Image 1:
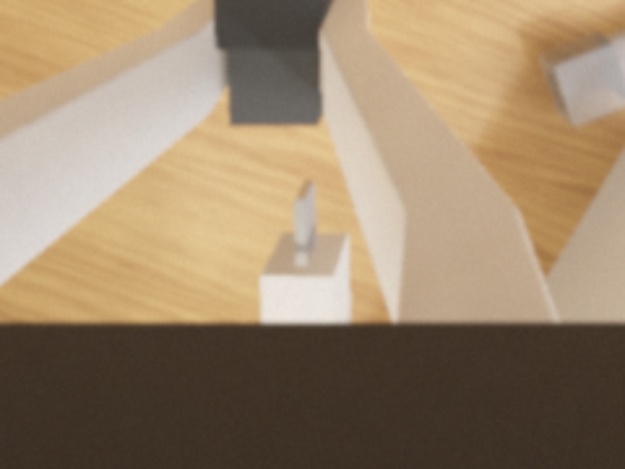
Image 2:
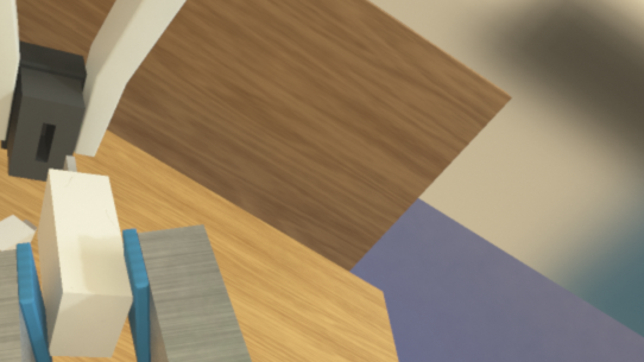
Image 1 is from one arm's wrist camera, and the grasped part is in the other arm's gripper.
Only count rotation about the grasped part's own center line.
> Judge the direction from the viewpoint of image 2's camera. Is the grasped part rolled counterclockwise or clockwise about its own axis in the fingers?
Clockwise
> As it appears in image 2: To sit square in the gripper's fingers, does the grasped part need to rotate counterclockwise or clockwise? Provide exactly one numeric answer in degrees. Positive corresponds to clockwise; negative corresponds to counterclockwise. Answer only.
-17
